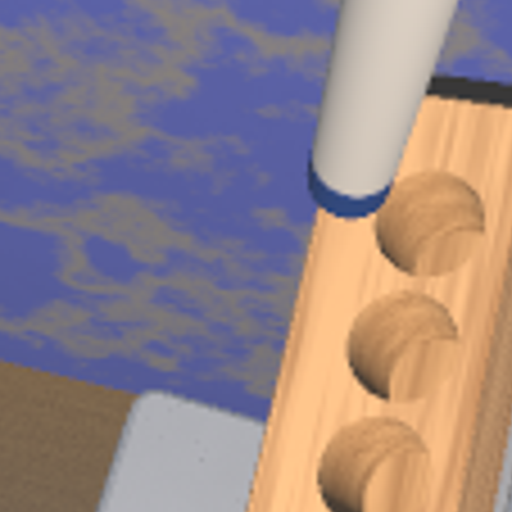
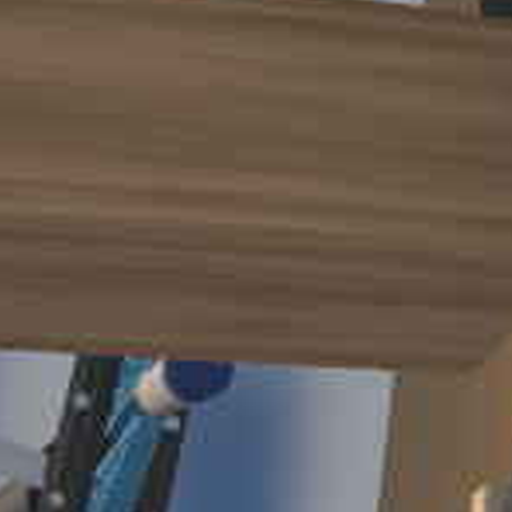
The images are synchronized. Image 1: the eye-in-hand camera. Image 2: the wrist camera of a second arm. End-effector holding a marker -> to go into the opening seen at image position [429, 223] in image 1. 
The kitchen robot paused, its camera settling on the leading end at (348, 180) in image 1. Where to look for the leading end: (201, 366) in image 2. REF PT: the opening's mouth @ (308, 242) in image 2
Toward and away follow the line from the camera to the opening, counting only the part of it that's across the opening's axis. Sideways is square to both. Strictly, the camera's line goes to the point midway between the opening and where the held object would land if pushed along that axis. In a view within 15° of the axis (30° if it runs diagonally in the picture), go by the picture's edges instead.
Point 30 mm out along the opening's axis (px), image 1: (392, 159)
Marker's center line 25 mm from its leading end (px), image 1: (367, 114)
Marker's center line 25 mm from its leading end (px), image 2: (184, 377)
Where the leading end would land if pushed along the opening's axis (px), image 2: (256, 252)
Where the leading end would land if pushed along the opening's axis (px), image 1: (406, 265)
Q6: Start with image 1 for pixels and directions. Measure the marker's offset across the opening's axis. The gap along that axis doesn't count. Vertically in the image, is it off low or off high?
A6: Low
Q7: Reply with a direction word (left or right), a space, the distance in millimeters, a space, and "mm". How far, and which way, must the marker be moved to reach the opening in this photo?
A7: right 3.6 mm
